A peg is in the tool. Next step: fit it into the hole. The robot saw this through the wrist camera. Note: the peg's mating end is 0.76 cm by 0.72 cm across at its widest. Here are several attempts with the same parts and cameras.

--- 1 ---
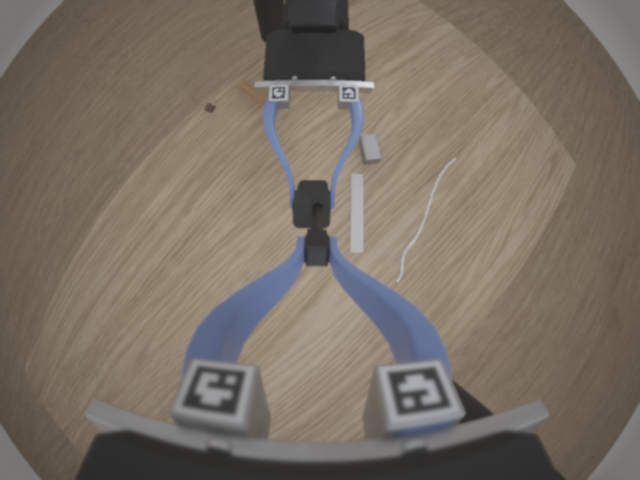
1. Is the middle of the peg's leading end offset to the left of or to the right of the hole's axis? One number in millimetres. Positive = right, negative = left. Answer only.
-0.1
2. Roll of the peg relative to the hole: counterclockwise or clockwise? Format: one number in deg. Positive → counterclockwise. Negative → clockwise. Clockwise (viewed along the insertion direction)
0
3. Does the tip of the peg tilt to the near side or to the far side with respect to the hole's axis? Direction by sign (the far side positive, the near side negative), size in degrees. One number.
0
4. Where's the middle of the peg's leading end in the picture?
[317, 209]

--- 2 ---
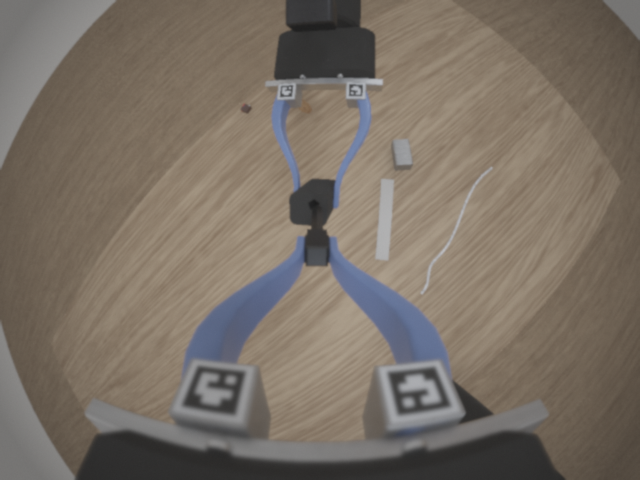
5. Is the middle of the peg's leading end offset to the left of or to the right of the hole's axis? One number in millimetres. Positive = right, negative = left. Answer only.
+2.8
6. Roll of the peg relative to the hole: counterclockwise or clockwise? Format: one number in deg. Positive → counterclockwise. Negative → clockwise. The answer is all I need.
0
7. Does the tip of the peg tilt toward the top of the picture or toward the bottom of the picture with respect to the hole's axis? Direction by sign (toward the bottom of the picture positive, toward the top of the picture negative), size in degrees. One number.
-1
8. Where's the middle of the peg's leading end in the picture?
[317, 209]

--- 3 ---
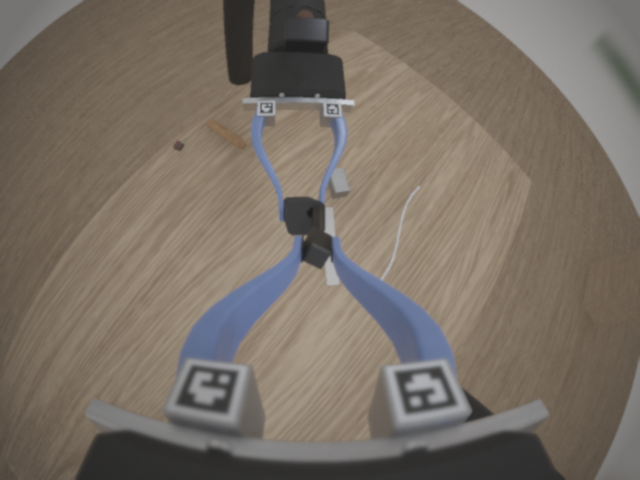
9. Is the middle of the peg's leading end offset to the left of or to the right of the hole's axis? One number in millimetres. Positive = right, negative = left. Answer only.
+3.7
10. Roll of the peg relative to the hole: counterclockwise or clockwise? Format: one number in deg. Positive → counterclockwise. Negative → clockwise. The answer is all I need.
-28
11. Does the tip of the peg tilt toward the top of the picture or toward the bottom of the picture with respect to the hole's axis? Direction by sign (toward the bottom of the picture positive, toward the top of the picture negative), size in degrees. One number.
-11
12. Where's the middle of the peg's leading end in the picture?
[317, 209]

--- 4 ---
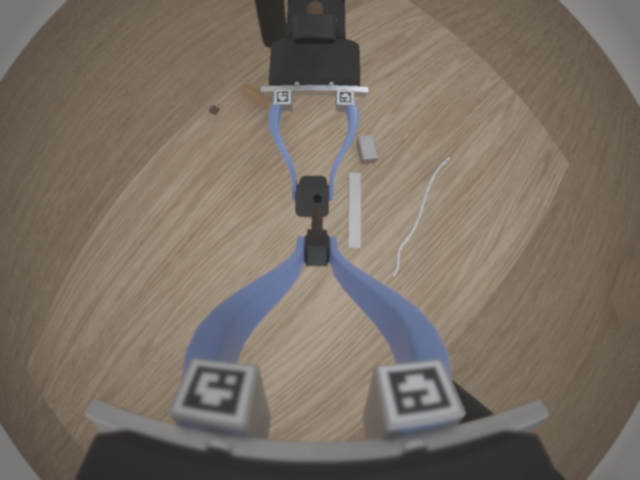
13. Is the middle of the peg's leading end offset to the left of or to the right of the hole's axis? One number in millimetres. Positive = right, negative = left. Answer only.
0.0
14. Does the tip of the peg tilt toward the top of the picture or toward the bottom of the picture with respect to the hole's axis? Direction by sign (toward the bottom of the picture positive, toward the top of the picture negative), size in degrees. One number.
0
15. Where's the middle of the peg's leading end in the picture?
[317, 209]

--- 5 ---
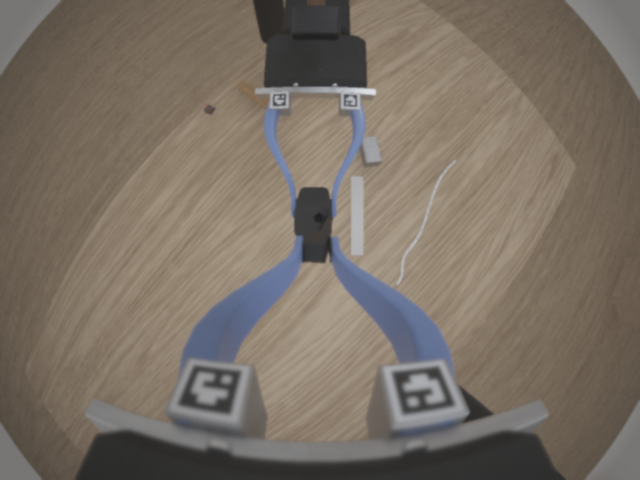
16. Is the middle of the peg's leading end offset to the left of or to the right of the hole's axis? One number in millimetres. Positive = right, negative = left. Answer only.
+7.7
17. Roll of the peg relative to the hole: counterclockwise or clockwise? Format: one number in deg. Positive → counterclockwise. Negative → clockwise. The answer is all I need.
0
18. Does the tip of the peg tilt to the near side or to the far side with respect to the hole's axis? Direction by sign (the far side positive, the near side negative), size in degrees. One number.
+8
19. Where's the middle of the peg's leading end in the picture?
[328, 219]

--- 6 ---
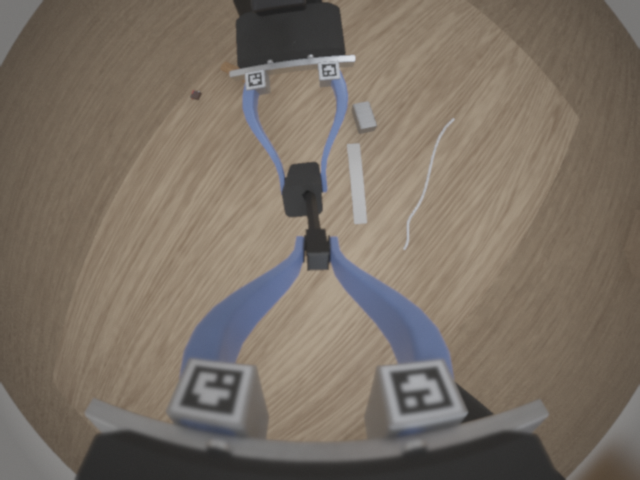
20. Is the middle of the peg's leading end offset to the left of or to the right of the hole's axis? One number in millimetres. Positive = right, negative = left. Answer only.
+1.9
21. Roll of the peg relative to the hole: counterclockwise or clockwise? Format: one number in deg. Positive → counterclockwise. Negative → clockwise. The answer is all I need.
-6
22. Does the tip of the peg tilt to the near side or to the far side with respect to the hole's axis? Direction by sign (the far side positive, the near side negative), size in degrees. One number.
-2
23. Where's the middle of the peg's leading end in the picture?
[310, 196]

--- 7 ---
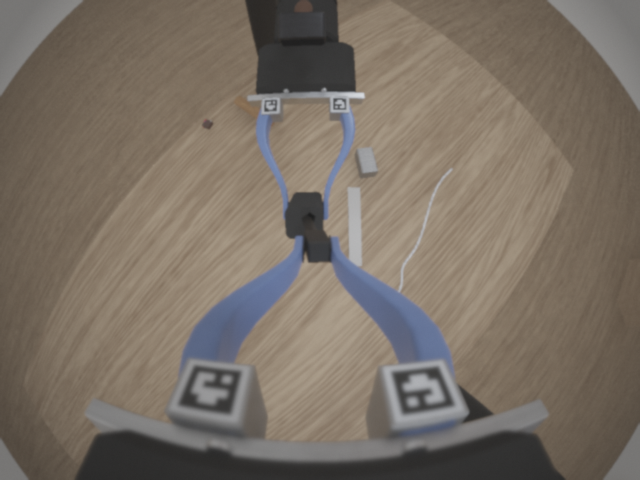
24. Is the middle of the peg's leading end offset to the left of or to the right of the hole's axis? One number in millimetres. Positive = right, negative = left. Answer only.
-2.6
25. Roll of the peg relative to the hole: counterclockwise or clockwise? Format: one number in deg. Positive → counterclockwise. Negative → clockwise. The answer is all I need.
-1
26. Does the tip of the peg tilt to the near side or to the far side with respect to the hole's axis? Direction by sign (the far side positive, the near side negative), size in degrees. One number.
+5
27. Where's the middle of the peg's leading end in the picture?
[306, 219]

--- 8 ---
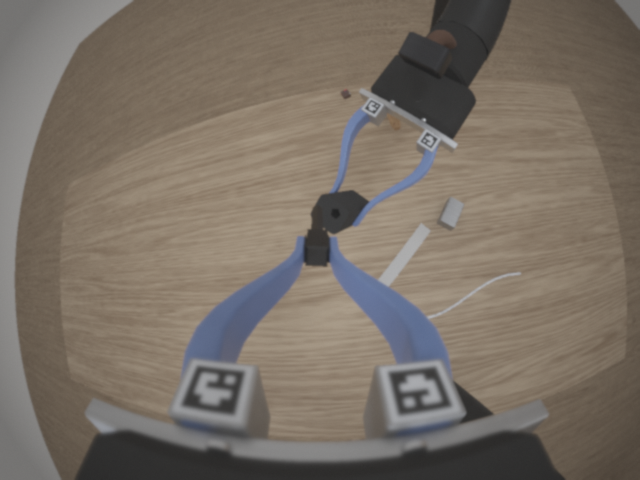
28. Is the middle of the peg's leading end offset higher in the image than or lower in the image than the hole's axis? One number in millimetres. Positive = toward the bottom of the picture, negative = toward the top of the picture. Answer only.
-7.3
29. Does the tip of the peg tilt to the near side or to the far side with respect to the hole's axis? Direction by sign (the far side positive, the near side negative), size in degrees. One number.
+23
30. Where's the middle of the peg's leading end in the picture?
[317, 209]
